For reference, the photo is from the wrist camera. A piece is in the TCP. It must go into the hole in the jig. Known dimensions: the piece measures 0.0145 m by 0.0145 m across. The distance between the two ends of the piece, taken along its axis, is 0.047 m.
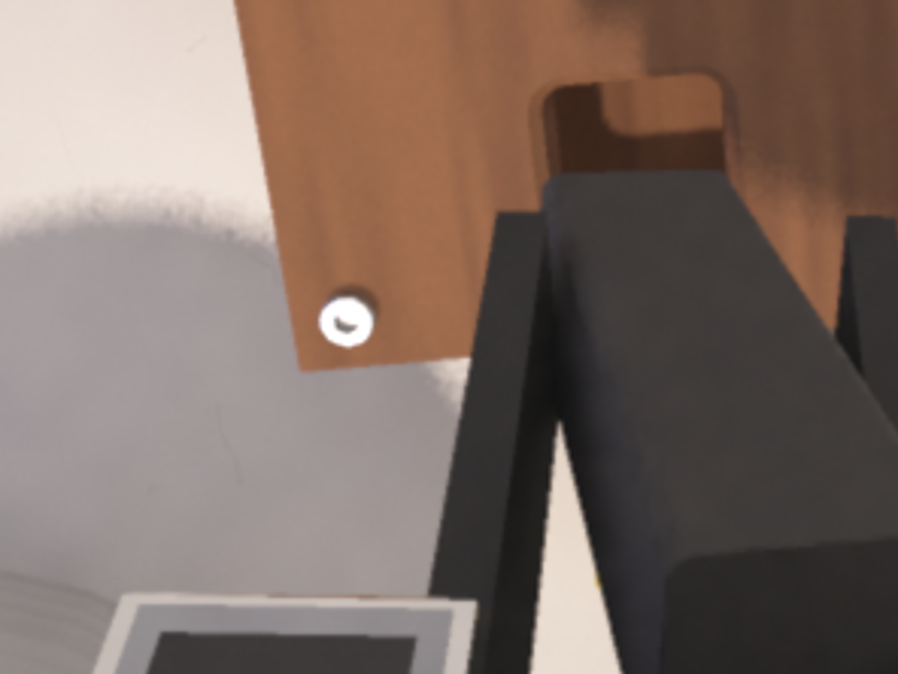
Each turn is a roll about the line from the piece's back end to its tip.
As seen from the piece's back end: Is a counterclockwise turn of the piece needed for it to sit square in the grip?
Yes
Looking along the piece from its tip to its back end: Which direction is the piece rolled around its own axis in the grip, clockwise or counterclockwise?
Counterclockwise
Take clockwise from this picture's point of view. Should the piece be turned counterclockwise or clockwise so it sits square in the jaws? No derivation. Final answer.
Counterclockwise
